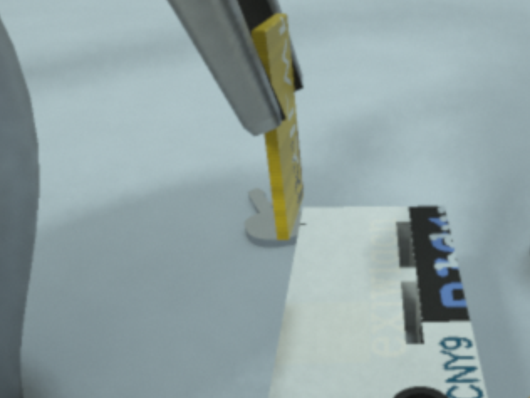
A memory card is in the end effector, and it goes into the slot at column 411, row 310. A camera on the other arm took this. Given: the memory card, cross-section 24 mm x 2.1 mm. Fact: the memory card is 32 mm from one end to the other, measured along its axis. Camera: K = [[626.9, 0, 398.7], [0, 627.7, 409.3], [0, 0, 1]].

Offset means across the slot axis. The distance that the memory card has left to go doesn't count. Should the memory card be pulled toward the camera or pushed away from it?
pushed
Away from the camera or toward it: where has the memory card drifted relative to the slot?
Toward it
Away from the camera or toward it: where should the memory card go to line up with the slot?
Away from it
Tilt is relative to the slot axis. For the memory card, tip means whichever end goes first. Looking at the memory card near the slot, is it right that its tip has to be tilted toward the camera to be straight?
No
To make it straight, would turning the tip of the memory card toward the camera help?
No
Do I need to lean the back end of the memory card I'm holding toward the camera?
Yes.
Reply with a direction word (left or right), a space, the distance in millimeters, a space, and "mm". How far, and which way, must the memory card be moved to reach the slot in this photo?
right 23.8 mm
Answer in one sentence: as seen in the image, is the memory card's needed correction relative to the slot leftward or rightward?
Its needed correction is rightward.
